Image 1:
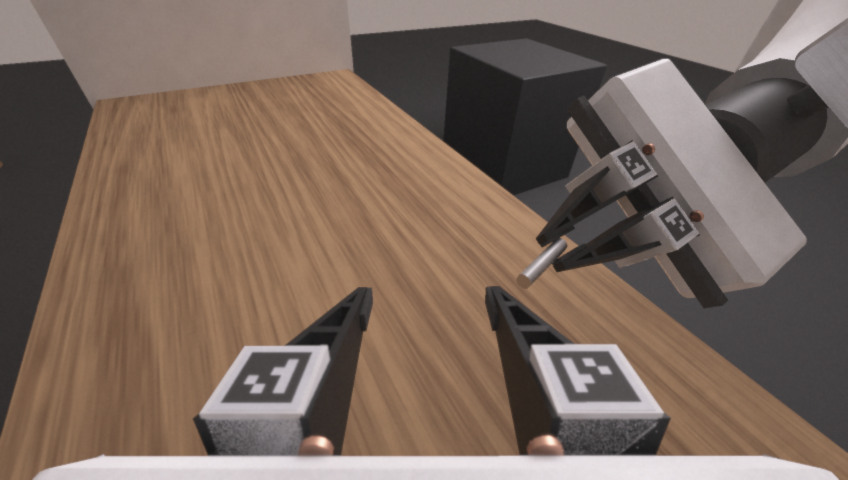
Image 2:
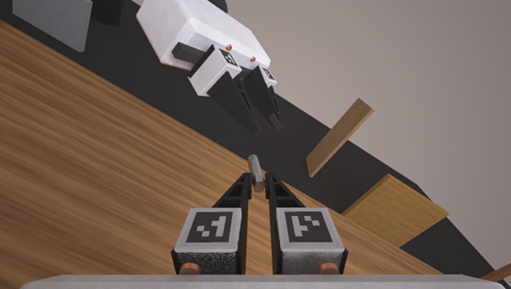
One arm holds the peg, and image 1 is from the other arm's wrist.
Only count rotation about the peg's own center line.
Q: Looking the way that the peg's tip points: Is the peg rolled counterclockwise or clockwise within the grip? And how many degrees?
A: 18° clockwise
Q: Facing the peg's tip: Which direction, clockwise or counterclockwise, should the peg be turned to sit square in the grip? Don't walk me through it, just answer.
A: Clockwise
